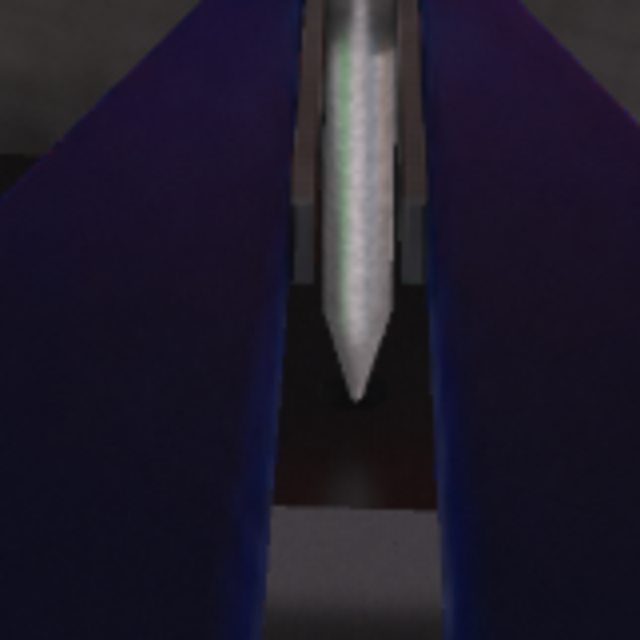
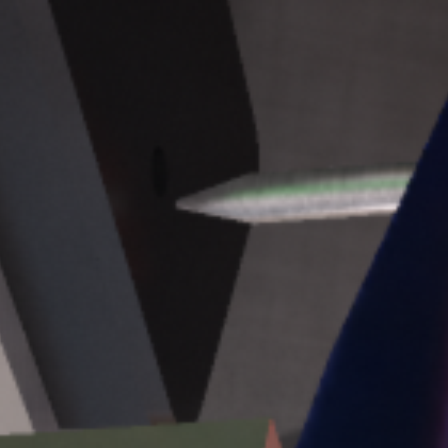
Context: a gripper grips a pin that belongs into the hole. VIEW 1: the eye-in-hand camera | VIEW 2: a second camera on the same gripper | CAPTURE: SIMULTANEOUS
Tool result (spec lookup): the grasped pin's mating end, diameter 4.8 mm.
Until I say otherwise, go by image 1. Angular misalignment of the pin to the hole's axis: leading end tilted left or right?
right
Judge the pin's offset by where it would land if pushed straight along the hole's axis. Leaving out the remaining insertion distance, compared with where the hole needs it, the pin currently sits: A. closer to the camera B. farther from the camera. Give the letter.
A
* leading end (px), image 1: (356, 397)
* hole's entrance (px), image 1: (354, 390)
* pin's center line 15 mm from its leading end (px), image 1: (358, 204)
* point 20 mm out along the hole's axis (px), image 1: (369, 141)
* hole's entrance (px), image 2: (159, 172)
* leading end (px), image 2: (177, 203)
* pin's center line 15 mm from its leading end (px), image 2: (332, 192)
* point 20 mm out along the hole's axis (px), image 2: (362, 163)
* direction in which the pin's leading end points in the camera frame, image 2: [-1.00, 0.07, 0.06]
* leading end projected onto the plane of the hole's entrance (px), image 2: (148, 205)
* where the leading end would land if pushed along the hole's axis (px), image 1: (354, 432)
